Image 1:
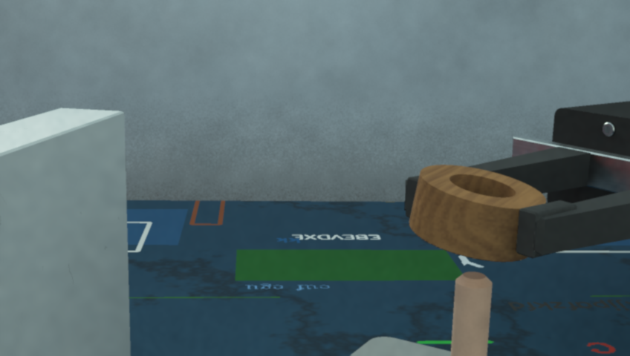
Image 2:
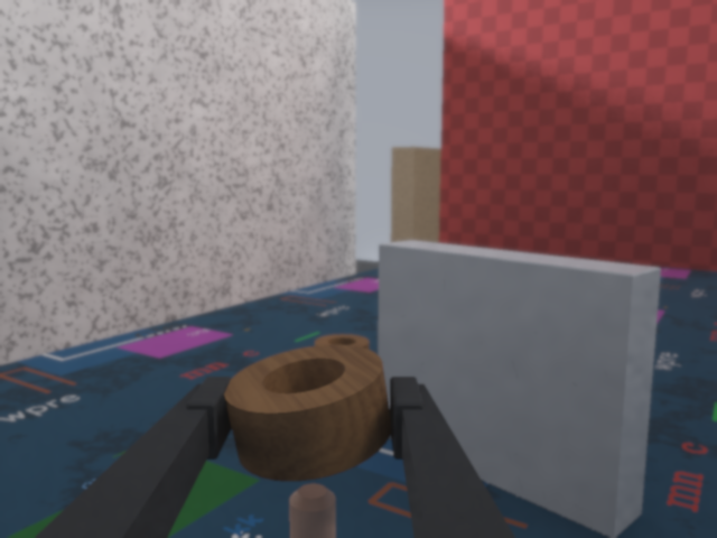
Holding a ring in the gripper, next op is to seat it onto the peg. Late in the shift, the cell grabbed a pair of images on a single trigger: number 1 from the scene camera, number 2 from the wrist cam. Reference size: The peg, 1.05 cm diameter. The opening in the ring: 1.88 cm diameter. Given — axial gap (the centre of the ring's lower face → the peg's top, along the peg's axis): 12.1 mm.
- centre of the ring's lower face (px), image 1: (470, 236)
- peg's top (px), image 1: (474, 275)
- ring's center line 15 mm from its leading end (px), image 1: (482, 187)
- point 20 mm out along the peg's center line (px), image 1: (478, 208)
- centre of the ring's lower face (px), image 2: (315, 437)
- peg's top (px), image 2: (312, 490)
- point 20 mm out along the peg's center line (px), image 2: (311, 407)
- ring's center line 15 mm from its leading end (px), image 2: (304, 376)
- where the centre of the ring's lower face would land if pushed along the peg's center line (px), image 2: (316, 486)
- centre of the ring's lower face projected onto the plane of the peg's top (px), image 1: (467, 276)
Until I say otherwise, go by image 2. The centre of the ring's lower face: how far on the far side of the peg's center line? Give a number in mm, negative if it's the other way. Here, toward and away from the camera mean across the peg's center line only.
2
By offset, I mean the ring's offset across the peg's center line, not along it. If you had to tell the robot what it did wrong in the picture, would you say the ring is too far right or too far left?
I'd say it's too far right.
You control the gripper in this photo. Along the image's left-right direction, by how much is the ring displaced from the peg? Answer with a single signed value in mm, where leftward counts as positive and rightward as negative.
-1 mm
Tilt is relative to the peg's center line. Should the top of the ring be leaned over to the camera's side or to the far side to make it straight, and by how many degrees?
To the far side, 3 degrees.
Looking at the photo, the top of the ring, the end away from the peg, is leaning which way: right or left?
left
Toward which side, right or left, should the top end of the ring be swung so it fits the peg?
right
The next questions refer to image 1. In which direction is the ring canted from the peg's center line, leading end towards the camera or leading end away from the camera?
away
